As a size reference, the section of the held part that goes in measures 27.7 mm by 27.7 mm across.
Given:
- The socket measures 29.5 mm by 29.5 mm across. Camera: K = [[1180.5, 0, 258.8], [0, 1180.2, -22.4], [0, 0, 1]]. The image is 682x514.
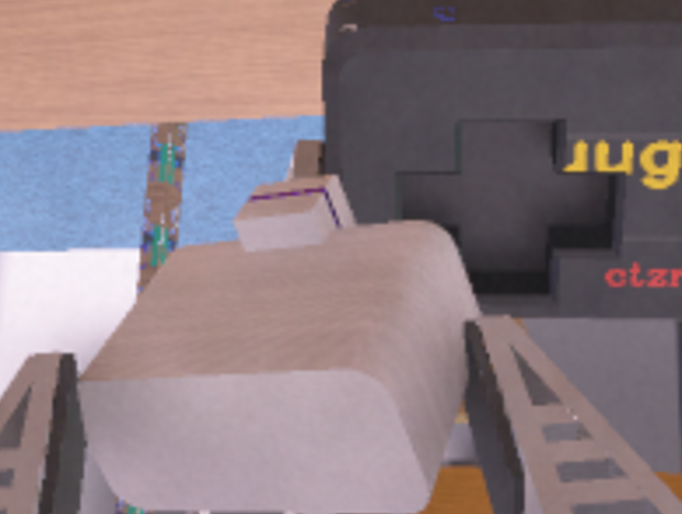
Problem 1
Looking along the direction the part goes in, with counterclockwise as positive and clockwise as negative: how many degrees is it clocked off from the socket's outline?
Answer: 19°
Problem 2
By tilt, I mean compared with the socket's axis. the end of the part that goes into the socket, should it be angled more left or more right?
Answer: left
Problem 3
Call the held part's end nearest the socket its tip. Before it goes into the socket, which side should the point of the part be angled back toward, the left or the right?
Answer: It should be angled back toward the left.
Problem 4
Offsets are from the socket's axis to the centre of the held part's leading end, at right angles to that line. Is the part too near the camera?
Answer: Yes
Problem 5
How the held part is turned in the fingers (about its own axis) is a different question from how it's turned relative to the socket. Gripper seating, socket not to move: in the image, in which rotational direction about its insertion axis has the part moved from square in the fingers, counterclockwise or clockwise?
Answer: Counterclockwise
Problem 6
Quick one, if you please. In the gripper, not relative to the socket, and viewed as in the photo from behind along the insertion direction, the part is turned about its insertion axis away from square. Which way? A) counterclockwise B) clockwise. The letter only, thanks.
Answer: A
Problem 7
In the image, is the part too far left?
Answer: Yes
